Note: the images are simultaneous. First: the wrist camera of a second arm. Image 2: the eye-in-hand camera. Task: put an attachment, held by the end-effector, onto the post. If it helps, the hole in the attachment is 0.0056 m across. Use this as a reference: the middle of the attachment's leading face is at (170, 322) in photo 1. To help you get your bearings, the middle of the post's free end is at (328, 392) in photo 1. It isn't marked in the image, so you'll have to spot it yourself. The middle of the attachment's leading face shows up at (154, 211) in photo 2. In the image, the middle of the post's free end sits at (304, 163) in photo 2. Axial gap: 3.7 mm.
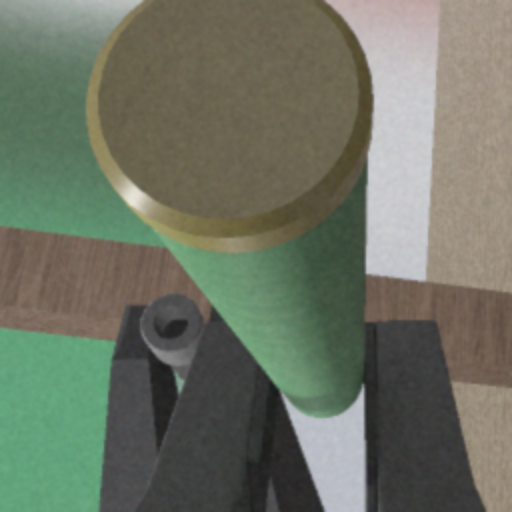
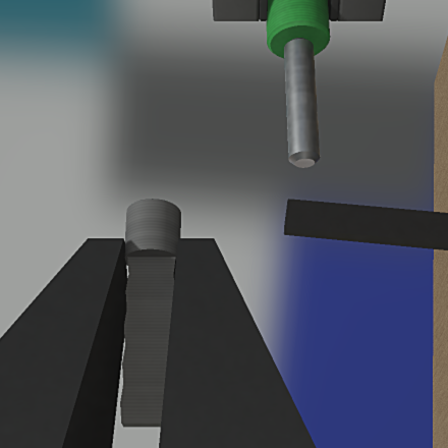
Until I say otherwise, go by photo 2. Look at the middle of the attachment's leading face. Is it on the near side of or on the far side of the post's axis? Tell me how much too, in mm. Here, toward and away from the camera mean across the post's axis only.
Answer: Far side, 10.7 mm
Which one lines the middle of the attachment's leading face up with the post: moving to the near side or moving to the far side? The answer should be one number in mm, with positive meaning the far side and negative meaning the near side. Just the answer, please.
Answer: -10.7
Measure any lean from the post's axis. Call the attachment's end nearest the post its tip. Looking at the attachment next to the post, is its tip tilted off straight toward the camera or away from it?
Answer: Its tip is tilted off away from the camera.
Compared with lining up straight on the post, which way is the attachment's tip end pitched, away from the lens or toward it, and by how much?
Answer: Away from the lens, 6°
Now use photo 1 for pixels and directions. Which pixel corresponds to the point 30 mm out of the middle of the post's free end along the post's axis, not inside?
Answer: (333, 406)
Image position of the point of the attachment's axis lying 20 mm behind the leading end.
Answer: (189, 350)
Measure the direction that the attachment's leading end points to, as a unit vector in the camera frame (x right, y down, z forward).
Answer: [0.04, -0.42, -0.91]
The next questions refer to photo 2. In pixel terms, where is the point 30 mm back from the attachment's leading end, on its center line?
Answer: (148, 375)
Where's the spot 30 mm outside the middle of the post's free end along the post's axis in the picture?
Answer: (313, 342)
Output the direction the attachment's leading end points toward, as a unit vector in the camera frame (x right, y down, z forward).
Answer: [0.00, -0.91, 0.41]
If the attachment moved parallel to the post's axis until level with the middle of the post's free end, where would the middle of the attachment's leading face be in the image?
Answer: (154, 192)
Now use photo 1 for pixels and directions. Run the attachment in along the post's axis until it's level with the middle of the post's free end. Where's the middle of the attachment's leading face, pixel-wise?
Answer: (166, 318)
